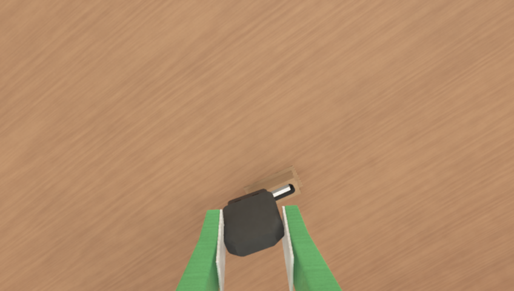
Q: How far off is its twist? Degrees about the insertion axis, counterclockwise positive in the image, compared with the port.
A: -7
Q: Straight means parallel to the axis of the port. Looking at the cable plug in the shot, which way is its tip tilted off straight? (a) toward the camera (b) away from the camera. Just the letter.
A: b
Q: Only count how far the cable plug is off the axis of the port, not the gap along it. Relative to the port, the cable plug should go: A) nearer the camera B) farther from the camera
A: B
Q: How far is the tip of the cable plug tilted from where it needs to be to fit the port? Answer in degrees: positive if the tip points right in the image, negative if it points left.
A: -3°
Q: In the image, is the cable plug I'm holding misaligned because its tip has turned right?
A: No
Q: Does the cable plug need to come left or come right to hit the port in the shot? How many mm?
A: Right, 15.4 mm
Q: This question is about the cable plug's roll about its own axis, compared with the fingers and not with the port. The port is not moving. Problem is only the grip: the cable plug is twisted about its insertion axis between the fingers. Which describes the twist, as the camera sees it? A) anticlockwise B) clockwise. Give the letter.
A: A
